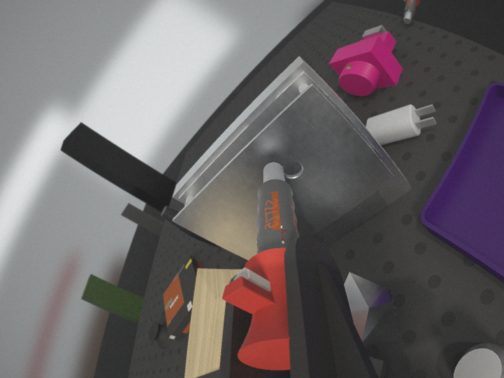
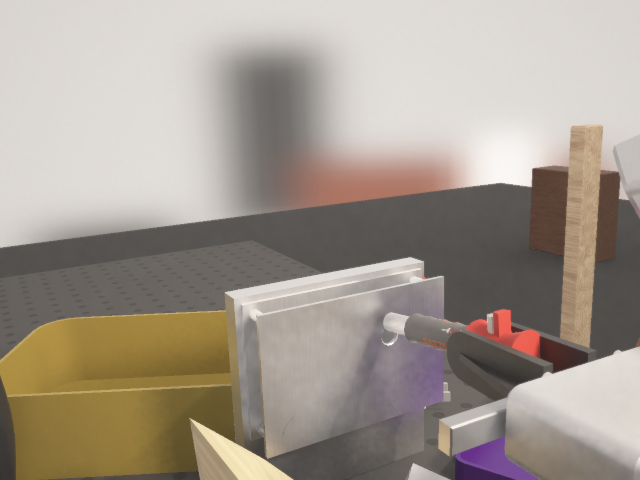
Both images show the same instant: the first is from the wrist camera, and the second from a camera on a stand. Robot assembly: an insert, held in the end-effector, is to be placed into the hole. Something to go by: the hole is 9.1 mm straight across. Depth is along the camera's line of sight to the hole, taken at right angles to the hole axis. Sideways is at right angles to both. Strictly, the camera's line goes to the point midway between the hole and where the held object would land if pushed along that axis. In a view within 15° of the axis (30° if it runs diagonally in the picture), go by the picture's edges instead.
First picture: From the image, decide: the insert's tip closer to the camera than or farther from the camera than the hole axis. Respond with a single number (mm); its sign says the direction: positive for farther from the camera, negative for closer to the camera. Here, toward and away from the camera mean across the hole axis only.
-5.4
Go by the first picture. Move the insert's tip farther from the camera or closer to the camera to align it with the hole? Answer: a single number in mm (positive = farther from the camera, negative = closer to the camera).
5.4
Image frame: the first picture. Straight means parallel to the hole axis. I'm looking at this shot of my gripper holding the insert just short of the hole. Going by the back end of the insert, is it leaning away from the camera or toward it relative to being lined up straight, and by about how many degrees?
Toward the camera, 7.9°
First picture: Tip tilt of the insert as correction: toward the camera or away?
As correction, the tip should be tilted 7.9° toward the camera.
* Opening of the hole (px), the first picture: (292, 170)
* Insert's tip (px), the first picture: (273, 170)
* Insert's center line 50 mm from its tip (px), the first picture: (279, 258)
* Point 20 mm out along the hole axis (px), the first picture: (298, 200)
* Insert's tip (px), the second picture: (390, 321)
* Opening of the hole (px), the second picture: (389, 335)
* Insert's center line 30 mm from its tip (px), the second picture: (434, 332)
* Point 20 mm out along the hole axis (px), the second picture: (415, 348)
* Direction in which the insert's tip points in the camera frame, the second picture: [-0.54, -0.05, 0.84]
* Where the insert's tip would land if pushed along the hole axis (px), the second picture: (383, 318)
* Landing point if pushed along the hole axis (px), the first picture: (272, 163)
